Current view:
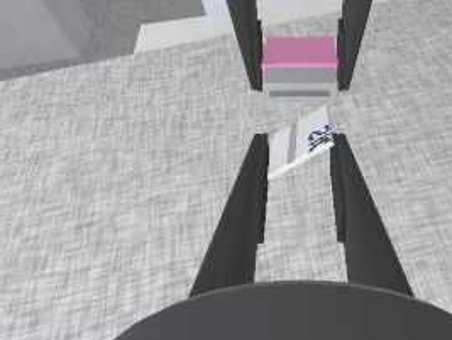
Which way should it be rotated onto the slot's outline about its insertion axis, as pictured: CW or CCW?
CW
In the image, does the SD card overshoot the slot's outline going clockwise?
No.
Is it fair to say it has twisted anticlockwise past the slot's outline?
Yes
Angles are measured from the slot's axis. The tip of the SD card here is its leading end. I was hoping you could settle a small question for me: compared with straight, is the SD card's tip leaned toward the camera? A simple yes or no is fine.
No
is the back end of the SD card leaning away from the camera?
no
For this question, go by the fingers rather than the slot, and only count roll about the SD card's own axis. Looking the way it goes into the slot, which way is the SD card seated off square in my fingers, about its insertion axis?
Counterclockwise
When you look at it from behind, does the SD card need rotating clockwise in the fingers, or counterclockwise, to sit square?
clockwise
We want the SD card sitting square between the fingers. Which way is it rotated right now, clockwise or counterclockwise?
Right now it's rotated counterclockwise, by 30°.
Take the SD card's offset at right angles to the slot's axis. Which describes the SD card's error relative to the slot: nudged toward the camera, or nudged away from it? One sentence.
It's nudged away from the camera.
